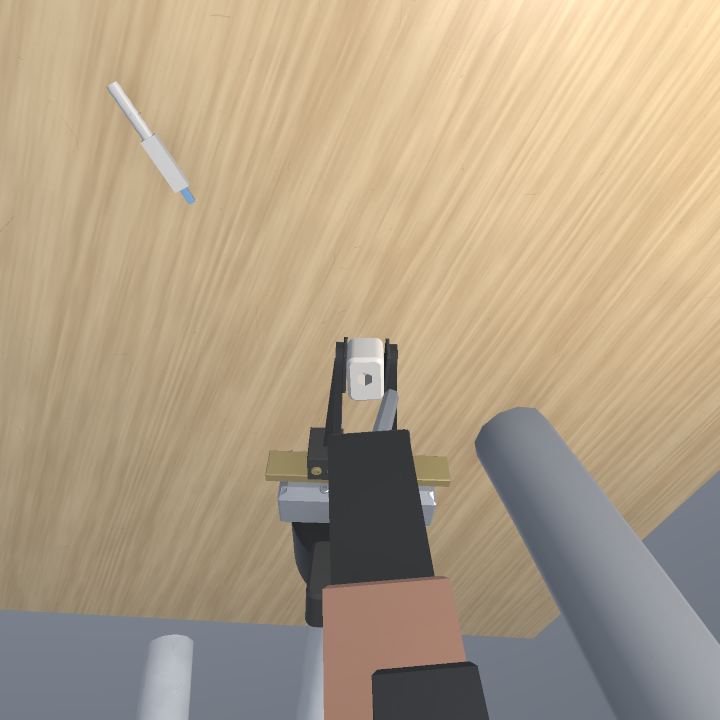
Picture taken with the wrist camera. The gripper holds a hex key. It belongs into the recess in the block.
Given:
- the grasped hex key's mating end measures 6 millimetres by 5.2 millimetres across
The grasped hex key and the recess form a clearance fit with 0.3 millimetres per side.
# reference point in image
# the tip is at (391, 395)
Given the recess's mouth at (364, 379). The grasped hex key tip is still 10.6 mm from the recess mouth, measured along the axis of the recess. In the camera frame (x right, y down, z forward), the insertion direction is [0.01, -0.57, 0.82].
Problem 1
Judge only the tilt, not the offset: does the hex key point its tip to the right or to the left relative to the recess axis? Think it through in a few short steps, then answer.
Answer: Tip at (391, 395)
20 mm back along its center line: (385, 417)
If it were straight, that would be at (393, 431)
The difference has a component of 8.3 px to the left
At about 2.88 px/mm, that's 8.3 / 2.88 = 2.9 mm
Its rear end leans asin(2.9 / 20) = 8° that way, so its tip points to the right
Final answer: right

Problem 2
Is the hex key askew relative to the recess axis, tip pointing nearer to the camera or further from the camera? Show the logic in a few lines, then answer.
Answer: If it were straight, the hex key would be seen about 39° from end-on
It's seen about 24° from end-on
Its rear end leans 39 - 24 = 15° nearer to the camera, so its tip points further from the camera
Final answer: further

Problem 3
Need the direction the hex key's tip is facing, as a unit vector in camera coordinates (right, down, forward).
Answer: [0.16, -0.32, 0.93]

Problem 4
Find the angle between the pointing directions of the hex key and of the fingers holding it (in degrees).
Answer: 27

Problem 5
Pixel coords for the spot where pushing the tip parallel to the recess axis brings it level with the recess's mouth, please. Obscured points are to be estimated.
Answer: (390, 379)

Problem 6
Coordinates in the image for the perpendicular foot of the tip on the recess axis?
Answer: (364, 395)

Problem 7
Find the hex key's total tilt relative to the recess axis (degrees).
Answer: 18
